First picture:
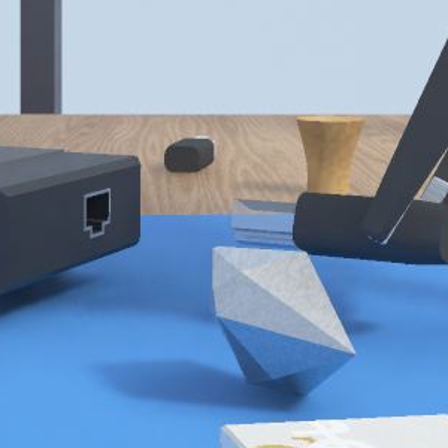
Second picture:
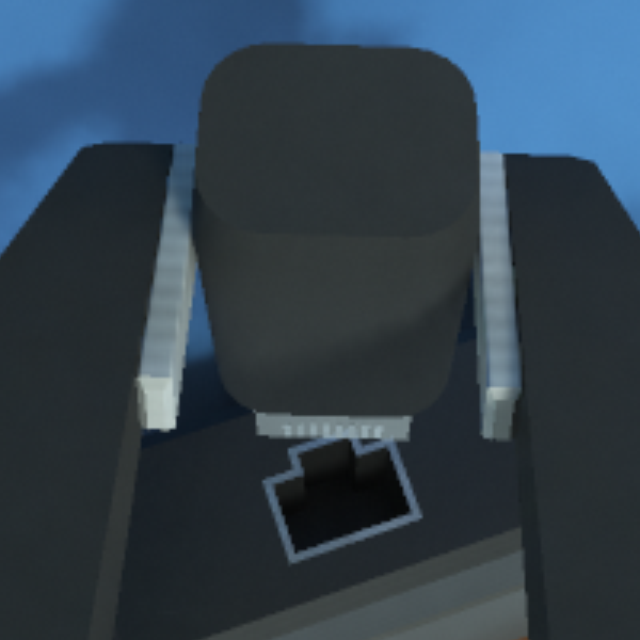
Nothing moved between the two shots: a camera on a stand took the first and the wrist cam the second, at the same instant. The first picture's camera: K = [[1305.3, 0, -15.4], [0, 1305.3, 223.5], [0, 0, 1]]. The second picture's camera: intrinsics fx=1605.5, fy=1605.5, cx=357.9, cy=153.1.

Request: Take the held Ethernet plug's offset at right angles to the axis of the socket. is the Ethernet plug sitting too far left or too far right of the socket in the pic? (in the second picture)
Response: too far left

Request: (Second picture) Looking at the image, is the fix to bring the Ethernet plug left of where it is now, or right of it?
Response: The fix is to bring it right.

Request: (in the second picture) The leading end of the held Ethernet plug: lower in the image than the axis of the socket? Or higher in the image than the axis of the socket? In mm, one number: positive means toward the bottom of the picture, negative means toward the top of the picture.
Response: 0.8

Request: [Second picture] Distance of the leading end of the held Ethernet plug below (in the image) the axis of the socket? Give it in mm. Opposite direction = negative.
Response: 0.8

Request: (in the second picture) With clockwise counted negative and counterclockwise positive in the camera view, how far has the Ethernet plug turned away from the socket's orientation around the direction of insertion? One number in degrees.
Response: -21°

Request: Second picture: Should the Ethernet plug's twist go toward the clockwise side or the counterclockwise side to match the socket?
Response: counterclockwise
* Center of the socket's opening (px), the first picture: [97, 209]
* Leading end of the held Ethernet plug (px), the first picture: [240, 218]
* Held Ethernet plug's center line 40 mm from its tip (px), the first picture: [419, 232]
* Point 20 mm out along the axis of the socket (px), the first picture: [173, 215]
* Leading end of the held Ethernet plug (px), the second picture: [334, 397]
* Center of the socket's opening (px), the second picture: [342, 499]
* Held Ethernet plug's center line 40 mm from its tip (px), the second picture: [336, 184]
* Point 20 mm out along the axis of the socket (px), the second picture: [344, 443]
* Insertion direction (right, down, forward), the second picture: [-0.02, 0.44, 0.90]
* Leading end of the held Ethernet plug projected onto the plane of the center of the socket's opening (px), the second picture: [332, 506]
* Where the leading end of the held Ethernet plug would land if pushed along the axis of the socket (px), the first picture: [99, 207]
